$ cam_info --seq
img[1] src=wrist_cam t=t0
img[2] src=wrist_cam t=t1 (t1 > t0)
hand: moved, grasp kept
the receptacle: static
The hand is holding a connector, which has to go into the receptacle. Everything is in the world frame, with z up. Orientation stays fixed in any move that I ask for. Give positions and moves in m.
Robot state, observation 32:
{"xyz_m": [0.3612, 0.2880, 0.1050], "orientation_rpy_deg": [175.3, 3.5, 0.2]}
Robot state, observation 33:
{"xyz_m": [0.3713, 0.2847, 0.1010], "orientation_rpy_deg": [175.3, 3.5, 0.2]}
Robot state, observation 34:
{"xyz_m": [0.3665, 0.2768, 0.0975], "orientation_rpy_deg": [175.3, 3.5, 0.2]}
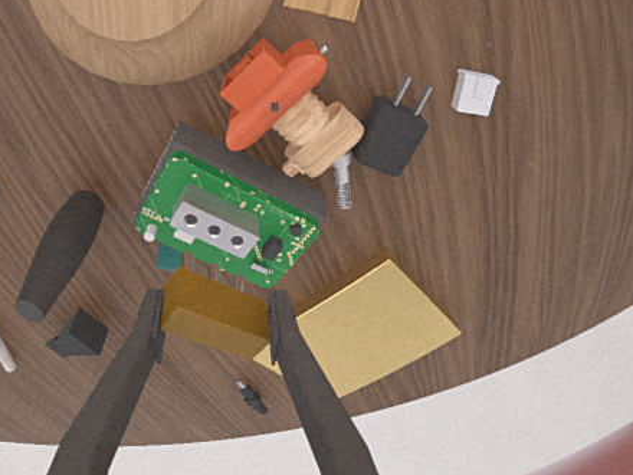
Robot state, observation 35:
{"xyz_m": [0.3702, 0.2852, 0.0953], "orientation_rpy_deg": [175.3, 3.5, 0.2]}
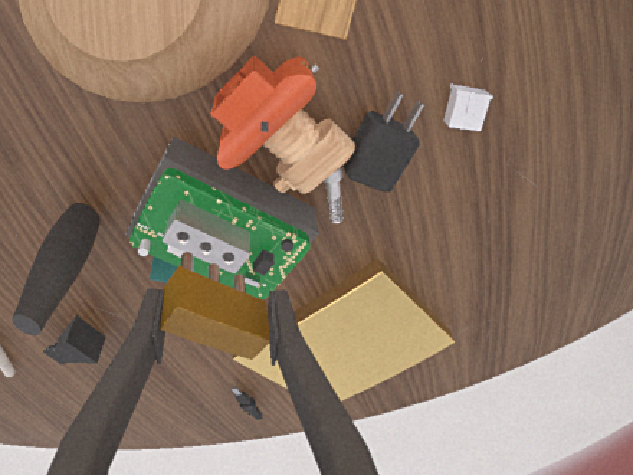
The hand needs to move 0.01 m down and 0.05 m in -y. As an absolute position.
[0.3702, 0.2352, 0.0853]
